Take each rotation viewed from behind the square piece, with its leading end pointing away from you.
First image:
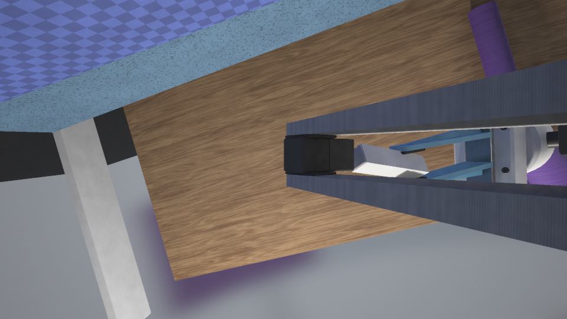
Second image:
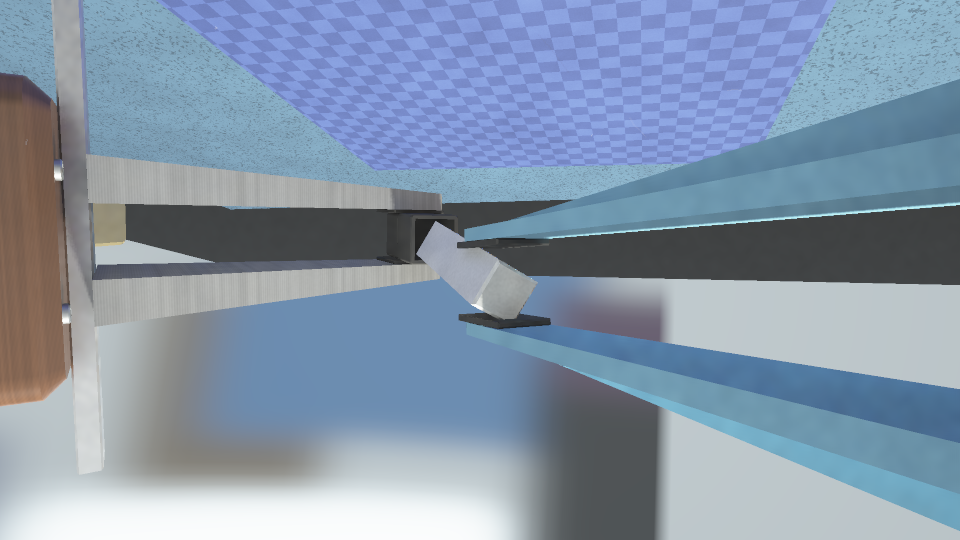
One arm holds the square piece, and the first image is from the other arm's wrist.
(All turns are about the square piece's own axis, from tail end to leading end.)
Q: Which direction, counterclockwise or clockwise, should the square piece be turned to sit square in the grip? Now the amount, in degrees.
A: Counterclockwise, 29°
